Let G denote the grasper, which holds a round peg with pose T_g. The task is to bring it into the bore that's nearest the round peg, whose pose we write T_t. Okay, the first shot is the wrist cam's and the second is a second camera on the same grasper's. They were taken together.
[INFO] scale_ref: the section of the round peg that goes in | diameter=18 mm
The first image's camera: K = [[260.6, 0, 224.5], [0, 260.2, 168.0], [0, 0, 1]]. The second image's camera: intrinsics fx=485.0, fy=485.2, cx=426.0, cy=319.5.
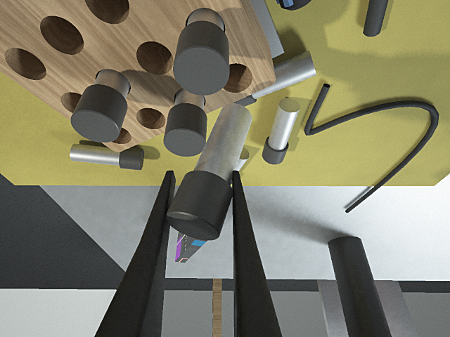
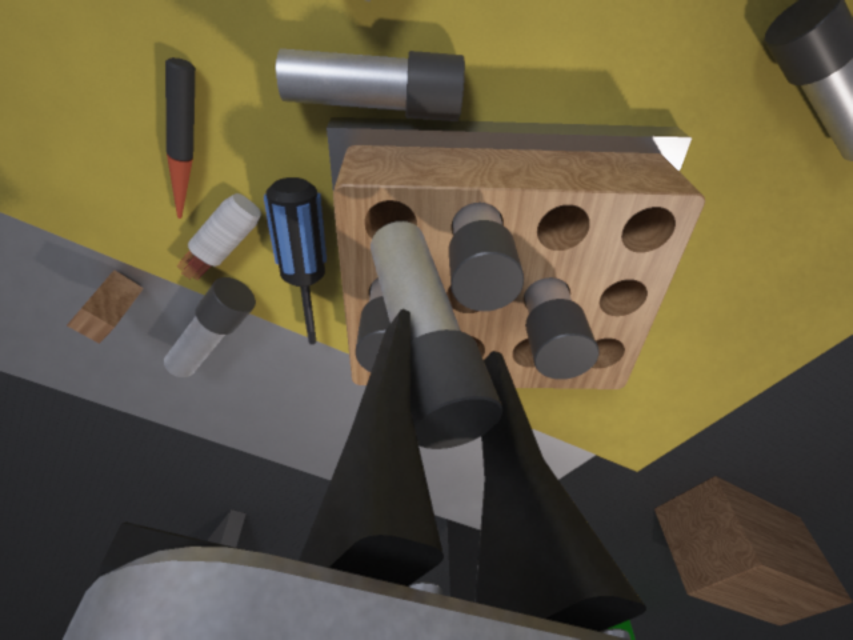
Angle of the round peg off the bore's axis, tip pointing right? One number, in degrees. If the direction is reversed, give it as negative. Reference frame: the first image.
16
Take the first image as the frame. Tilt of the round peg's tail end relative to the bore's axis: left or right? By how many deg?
left, 16°
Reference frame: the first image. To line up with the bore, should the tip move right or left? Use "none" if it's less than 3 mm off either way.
none
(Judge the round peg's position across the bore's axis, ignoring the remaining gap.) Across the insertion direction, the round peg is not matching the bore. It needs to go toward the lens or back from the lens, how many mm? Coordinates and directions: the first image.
Toward the lens, 7.1 mm.
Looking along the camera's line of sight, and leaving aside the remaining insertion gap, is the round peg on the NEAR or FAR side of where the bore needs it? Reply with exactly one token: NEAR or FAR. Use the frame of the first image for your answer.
FAR
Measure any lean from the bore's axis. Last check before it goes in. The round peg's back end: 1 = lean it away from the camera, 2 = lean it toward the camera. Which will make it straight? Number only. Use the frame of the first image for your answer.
1
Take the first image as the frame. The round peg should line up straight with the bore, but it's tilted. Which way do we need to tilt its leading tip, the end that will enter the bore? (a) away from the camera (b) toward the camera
b
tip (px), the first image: [236, 116]
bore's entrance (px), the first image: [235, 78]
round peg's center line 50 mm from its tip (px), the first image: [206, 190]
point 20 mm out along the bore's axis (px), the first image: [236, 101]
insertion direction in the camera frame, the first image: [0.00, -0.81, 0.59]
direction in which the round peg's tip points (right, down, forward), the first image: [0.28, -0.77, 0.57]
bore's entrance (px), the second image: [391, 224]
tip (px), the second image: [397, 244]
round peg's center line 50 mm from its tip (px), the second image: [437, 365]
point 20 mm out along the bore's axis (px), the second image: [388, 253]
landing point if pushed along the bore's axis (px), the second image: [400, 209]
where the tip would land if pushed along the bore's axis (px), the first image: [235, 88]
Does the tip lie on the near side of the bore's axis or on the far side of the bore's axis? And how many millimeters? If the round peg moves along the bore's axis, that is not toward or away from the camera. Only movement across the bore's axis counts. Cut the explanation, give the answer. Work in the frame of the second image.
near side, 6.5 mm
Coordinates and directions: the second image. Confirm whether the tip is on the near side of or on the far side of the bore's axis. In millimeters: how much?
near side, 6.5 mm
